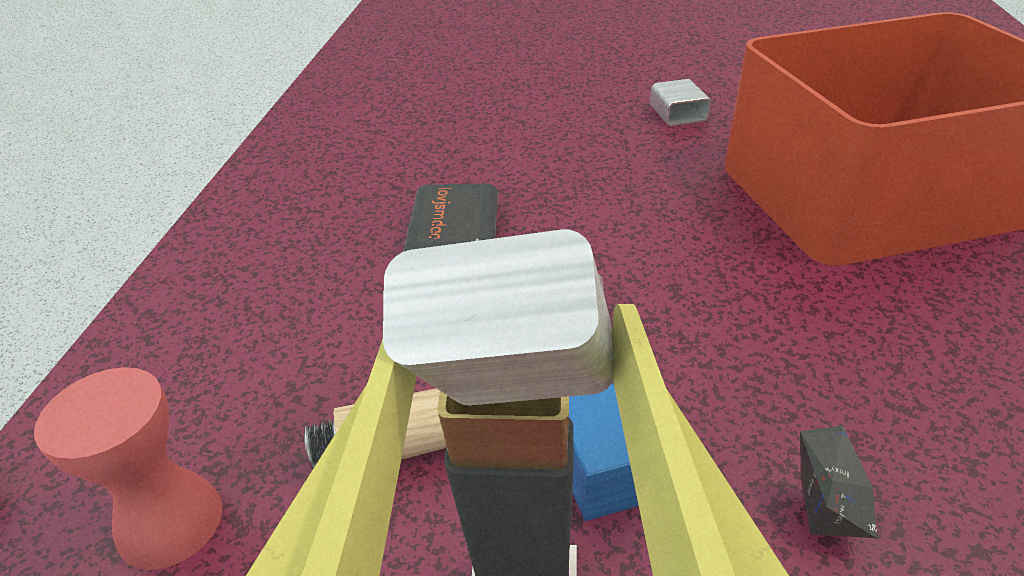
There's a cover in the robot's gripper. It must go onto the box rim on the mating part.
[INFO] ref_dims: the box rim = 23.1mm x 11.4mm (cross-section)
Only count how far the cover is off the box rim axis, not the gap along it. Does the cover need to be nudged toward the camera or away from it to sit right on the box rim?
Away from it
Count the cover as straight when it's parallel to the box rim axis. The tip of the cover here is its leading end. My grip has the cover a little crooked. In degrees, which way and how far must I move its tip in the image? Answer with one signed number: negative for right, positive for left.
11°
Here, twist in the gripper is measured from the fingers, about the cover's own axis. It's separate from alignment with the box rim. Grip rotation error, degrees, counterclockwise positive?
+3°
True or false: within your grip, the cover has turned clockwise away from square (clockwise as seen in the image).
False
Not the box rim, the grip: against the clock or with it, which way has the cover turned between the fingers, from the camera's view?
against
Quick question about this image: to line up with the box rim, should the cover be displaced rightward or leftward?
It should be displaced leftward.
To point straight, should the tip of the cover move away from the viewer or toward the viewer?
toward
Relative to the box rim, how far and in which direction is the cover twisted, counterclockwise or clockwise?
It's twisted 3° counterclockwise.
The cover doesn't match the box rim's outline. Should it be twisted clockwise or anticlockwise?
clockwise
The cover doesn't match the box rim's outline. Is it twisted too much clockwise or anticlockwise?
anticlockwise
